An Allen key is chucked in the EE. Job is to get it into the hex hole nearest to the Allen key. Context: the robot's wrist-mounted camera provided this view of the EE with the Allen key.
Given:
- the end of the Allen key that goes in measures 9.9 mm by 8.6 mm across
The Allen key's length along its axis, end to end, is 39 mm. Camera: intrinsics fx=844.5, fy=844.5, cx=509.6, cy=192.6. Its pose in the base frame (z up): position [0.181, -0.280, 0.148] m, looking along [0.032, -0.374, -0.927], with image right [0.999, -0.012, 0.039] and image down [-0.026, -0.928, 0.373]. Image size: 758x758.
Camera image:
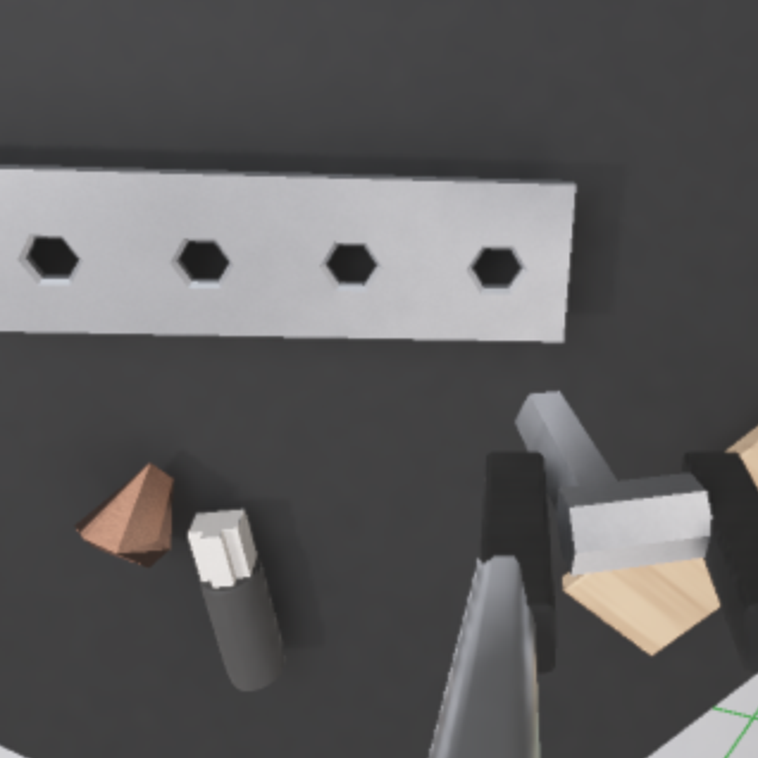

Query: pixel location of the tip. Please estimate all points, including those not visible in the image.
(544, 416)

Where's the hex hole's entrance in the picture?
(497, 270)

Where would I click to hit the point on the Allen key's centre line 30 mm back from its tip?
(595, 508)

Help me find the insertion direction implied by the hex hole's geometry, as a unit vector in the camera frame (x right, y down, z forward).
[-0.04, -0.37, 0.93]

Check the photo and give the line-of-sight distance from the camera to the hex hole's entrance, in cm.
17.3 cm

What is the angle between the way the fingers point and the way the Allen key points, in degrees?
11 degrees

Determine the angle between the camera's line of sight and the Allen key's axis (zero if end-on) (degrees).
25 degrees

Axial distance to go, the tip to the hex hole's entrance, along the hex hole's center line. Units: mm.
41.2 mm

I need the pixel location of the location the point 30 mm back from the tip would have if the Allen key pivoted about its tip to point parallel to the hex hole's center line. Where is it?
(562, 561)

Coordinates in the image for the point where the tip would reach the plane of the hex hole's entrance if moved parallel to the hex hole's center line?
(529, 293)

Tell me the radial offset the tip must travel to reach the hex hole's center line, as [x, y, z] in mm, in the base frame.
[-6.5, 5.4, 0.0]

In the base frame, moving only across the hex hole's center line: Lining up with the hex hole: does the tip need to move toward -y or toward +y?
+y

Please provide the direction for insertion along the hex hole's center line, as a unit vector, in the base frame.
[0.00, 0.00, -1.00]

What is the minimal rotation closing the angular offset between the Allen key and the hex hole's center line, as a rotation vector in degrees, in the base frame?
[14, -8, 0]

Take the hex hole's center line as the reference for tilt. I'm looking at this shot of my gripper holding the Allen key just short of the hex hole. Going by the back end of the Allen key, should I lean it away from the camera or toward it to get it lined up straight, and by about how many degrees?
Away from the camera, 14°

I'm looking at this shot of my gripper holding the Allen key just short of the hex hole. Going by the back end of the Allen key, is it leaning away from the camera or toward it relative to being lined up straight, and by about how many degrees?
Toward the camera, 14°

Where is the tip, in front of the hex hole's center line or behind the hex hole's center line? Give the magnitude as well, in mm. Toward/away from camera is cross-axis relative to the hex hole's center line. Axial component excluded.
behind, 5.9 mm

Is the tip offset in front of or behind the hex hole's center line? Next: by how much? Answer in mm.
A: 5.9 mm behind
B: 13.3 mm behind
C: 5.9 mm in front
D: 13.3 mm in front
A

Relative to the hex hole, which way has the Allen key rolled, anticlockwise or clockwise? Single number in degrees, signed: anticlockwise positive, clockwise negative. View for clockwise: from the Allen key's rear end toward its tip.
3

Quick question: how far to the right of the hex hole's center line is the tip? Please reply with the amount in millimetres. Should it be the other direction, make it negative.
6.1

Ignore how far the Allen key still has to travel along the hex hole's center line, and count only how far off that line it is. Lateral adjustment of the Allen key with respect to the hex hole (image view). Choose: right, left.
Left

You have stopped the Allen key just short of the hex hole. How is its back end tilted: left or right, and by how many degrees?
Right, 9°

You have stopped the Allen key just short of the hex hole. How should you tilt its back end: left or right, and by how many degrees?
Left, 9°
